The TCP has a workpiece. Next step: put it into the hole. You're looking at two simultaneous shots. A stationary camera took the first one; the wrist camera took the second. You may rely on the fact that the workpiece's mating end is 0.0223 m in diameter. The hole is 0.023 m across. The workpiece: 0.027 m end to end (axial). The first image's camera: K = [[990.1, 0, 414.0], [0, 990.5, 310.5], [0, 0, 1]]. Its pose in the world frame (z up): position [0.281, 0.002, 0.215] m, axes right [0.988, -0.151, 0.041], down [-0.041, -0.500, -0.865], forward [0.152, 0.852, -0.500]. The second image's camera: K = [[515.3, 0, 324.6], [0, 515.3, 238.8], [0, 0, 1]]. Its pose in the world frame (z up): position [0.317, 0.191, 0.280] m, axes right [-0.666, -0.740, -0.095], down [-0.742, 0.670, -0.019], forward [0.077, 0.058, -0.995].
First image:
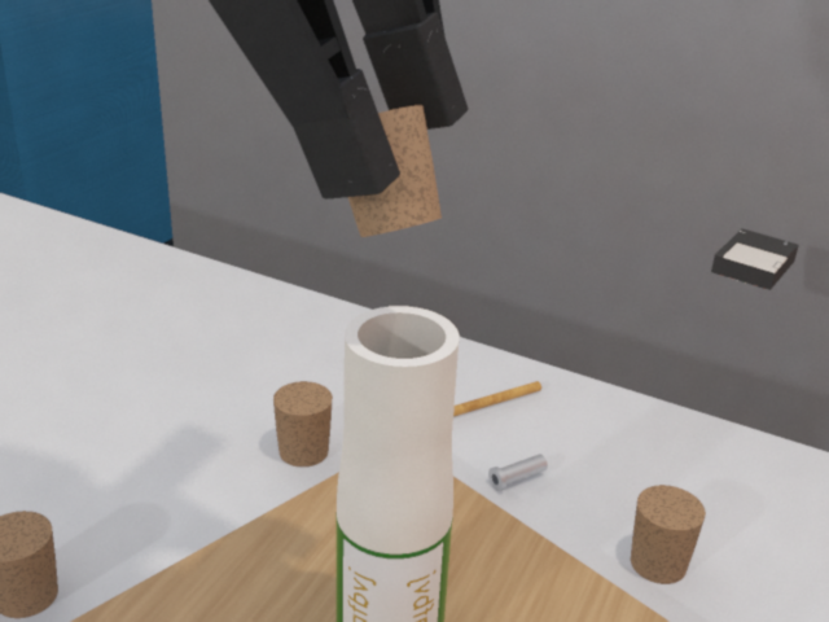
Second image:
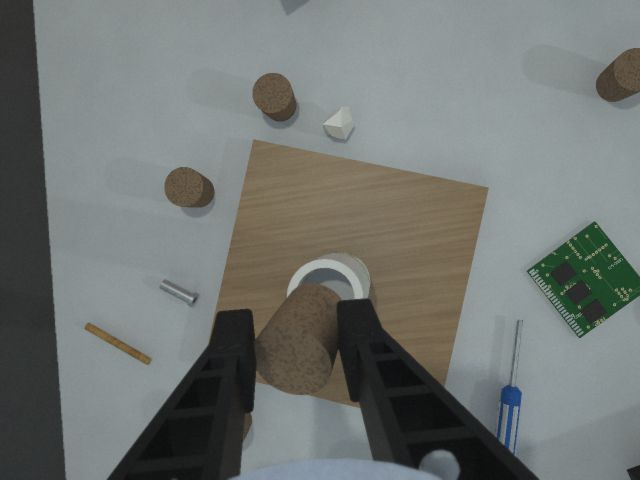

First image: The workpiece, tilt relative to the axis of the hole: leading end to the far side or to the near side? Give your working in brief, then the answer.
If it were straight, the workpiece would be seen about 65° from end-on
It's seen about 88° from end-on
Its rear end leans 88 - 65 = 23° to the far side, so its leading end points to the near side
=> near side

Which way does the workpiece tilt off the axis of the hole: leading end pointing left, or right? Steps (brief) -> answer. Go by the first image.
Leading end at (401, 227)
10 mm back along its center line: (391, 187)
If it were straight, that would be at (402, 189)
The difference has a component of 11.3 px left
At about 4.15 px/mm, that's 11.3 / 4.15 = 2.7 mm
Its rear end leans asin(2.7 / 10) = 16° that way, so its leading end points right
=> right
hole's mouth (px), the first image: (401, 334)
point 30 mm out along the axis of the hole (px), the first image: (406, 229)
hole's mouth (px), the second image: (324, 297)
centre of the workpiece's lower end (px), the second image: (316, 310)
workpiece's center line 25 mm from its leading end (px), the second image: (293, 357)
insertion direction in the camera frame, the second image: [0.09, 0.02, 1.00]
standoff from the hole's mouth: 30.3 mm
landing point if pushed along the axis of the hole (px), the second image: (325, 301)
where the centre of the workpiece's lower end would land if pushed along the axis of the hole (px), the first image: (397, 333)

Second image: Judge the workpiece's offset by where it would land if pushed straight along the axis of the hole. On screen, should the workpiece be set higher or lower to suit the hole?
higher

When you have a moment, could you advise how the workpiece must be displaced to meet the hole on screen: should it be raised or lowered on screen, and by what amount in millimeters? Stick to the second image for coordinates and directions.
Raised, 1.4 mm
